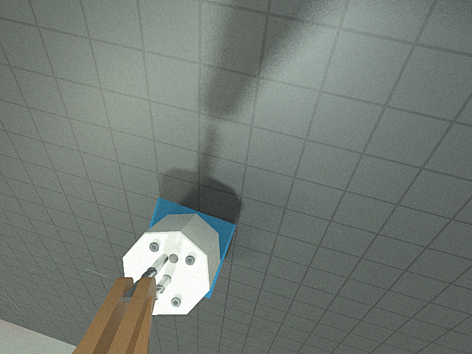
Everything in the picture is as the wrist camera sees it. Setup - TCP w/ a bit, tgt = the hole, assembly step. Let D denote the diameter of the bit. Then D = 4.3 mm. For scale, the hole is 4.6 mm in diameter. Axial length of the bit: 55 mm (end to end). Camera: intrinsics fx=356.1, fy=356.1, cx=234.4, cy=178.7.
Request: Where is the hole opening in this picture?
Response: [173, 258]

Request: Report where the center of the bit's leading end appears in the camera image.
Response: [164, 258]

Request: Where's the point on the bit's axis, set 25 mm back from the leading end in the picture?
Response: [151, 273]

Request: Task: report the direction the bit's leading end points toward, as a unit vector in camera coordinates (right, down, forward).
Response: [0.00, -0.01, 1.00]

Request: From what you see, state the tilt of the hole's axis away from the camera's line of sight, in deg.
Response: 25

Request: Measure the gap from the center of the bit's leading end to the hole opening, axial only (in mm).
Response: 1.6

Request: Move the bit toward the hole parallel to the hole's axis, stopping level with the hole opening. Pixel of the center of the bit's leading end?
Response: [165, 256]

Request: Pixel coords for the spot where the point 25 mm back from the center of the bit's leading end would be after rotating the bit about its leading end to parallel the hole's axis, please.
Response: [145, 280]

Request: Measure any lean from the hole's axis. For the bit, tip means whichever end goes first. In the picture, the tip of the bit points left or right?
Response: left

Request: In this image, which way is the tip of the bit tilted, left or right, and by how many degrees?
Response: Left, 5 degrees

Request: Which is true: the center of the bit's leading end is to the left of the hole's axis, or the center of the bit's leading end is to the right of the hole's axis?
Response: Left

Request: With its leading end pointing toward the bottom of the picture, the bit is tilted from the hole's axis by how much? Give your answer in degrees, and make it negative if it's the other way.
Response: 7

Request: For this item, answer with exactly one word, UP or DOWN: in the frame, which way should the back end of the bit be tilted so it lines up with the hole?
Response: DOWN
